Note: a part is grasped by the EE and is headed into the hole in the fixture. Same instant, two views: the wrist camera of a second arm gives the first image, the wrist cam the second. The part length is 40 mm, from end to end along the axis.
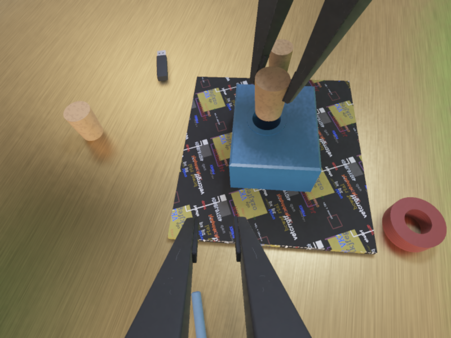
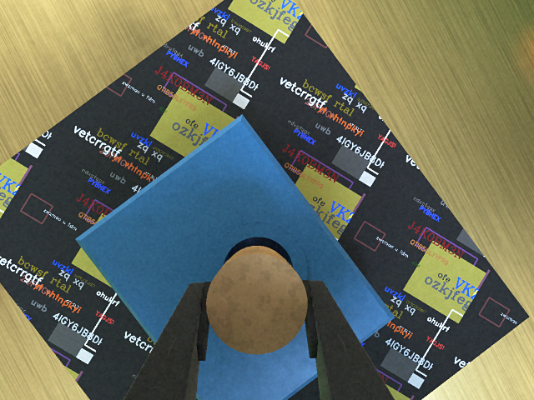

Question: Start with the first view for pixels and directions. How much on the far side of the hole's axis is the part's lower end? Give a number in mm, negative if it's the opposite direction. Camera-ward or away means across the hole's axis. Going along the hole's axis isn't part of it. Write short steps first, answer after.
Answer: Leading end at (268, 110), hole at (266, 118)
Gap along the axis ≈ 11.2 mm
Pushed straight in, it lands at (267, 118)
Its miss has a component of 0.5 px further from the camera
Scale that way ≈ 0.8 px/mm
Offset = 0.5 / 0.8 = 0.6 mm
Answer: 0.6
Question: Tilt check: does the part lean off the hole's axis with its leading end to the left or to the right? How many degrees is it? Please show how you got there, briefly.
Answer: Leading end at (268, 110)
30 mm back along its center line: (271, 87)
If it were straight, that would be at (271, 87)
The difference has a component of 0.0 px to the left
At about 1.17 px/mm, that's 0.0 / 1.17 = 0.0 mm
Its tail end leans asin(0.0 / 30) = 0° that way
Answer: 0 deg
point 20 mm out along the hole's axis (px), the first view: (268, 105)
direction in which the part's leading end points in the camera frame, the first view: [0.04, 0.49, 0.87]
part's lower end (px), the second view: (256, 279)
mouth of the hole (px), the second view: (257, 272)
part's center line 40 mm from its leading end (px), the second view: (257, 304)
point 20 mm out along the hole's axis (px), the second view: (257, 280)
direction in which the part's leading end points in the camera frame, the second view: [-0.04, -0.01, 1.00]
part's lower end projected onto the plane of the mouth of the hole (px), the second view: (256, 274)
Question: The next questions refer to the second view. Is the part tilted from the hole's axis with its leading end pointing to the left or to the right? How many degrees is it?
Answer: 0 deg
